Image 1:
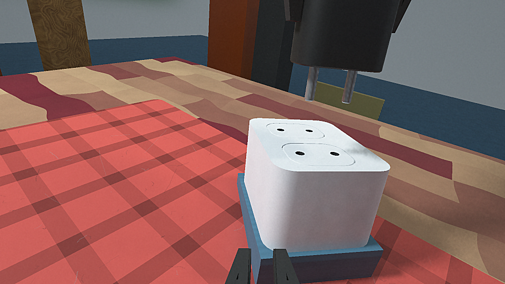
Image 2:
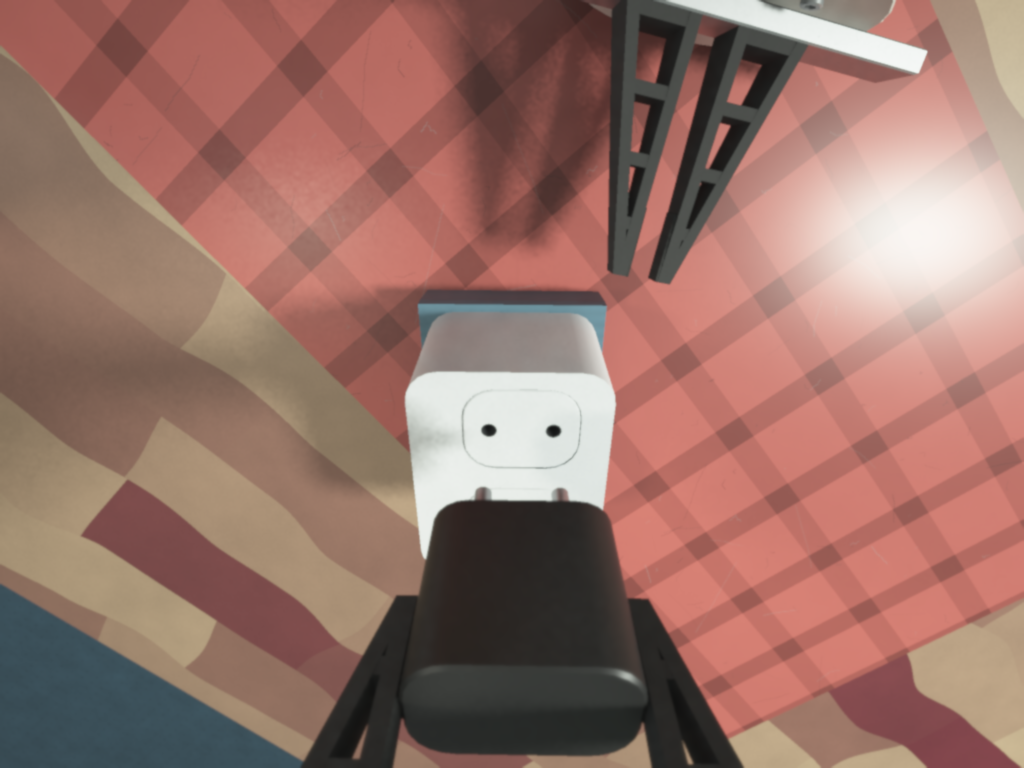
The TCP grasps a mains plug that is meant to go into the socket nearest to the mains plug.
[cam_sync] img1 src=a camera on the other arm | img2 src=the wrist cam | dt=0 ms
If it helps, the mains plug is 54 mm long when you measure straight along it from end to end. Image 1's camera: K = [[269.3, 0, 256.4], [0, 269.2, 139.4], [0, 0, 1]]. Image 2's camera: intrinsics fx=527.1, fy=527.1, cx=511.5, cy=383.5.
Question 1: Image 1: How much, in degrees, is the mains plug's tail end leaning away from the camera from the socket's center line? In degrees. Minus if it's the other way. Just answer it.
0
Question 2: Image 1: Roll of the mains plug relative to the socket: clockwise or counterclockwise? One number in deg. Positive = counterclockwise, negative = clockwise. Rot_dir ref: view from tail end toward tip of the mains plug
0
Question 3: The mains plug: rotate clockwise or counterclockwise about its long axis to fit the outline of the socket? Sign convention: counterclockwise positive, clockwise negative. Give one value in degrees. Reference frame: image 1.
0
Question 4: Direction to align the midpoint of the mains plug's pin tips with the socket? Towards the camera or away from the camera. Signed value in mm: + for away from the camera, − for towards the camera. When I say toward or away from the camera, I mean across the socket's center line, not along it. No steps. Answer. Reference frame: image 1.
0.0
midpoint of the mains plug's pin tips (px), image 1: (327, 101)
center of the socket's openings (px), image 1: (317, 153)
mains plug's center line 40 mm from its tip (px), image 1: (345, 8)
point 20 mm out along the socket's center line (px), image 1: (324, 115)
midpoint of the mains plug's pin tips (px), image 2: (521, 492)
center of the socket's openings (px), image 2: (521, 430)
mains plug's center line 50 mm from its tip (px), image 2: (522, 692)
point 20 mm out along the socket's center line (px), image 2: (521, 474)
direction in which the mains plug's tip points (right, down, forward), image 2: [0.01, -0.49, 0.87]
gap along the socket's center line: 26.9 mm
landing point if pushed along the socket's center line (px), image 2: (521, 430)
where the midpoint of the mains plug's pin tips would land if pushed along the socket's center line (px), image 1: (317, 153)
